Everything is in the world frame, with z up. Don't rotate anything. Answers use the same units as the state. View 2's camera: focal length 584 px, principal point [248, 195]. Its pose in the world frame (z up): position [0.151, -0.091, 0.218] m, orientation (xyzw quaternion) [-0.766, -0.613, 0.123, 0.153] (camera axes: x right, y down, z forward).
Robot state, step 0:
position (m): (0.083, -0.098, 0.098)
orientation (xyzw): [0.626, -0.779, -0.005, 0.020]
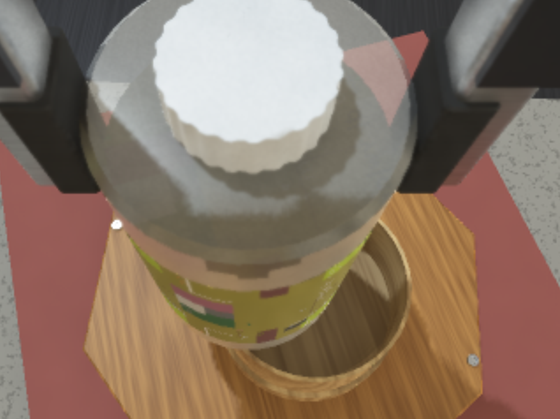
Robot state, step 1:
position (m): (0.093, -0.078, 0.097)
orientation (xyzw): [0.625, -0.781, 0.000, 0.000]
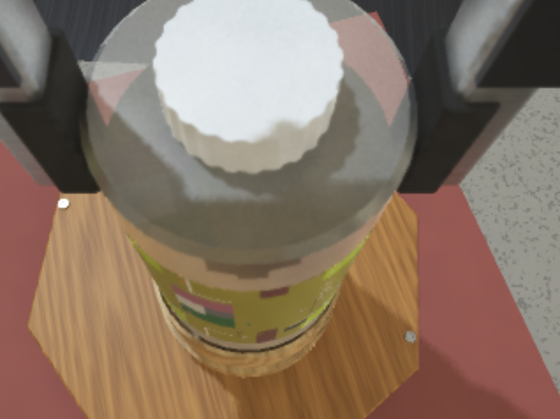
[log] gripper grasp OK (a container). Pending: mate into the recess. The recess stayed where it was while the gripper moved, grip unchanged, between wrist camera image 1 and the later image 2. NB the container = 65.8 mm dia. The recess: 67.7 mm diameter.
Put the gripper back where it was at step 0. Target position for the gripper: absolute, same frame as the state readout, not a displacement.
(0.083, -0.098, 0.098)
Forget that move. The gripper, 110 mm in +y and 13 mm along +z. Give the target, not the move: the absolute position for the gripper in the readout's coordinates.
(0.093, 0.032, 0.110)
